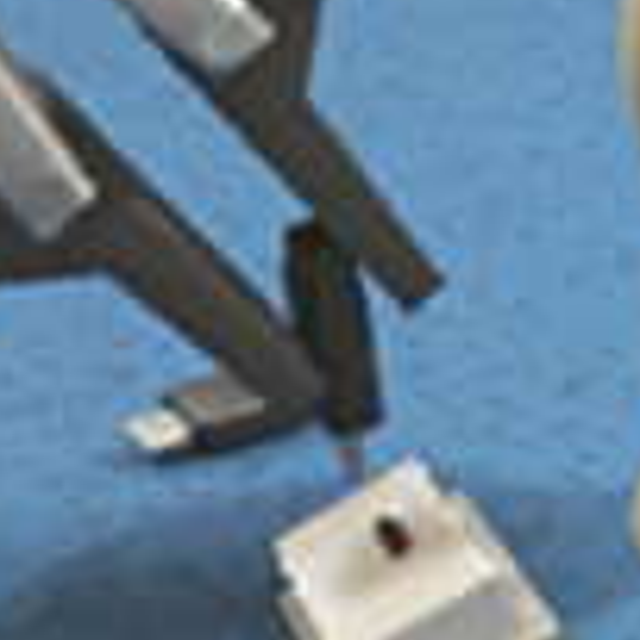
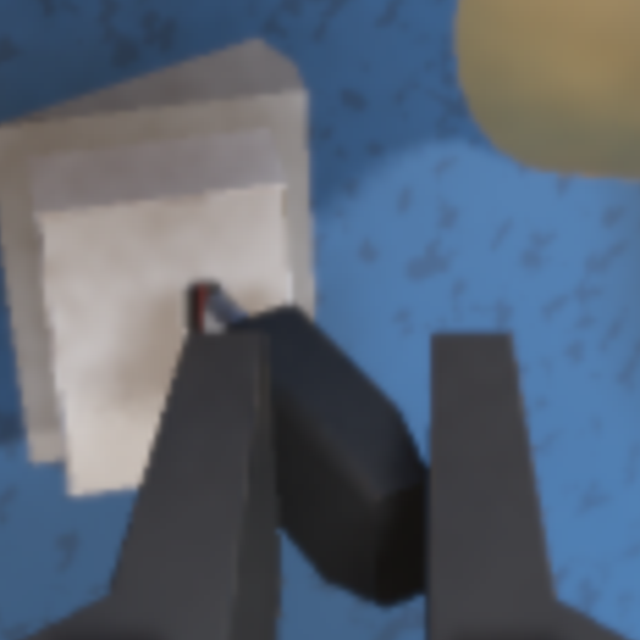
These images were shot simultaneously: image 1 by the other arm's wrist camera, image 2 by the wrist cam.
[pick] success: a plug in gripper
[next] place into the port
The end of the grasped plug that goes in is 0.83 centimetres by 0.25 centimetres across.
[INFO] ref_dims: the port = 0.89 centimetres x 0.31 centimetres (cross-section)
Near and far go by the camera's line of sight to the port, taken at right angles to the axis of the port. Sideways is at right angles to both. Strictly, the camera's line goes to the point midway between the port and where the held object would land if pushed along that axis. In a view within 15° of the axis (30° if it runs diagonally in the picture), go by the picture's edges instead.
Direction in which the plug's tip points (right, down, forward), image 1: [0.07, 0.81, 0.59]
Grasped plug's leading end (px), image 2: (220, 338)
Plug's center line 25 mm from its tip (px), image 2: (387, 526)
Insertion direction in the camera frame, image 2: [-0.22, -0.55, 0.81]
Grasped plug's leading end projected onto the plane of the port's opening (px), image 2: (206, 281)
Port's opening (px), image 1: (393, 536)
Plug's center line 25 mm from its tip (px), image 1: (318, 255)
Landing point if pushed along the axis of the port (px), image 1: (383, 516)
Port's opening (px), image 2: (206, 329)
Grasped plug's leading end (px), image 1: (353, 465)
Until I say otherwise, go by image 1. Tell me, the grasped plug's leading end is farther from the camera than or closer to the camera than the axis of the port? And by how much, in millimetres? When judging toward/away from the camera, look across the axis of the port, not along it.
Farther, 4 mm
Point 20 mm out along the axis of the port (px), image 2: (242, 489)
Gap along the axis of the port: 8 mm
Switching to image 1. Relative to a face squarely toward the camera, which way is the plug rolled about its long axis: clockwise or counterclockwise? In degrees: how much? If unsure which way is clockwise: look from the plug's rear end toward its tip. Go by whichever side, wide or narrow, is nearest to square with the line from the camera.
Can't tell exactly from this view: somewhere between 1 degree counterclockwise and 35 degrees counterclockwise. I'd look again from closer, or from another side.
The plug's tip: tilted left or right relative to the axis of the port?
Left
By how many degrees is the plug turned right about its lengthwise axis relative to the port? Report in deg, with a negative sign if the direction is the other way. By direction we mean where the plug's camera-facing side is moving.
0
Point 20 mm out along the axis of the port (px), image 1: (311, 399)
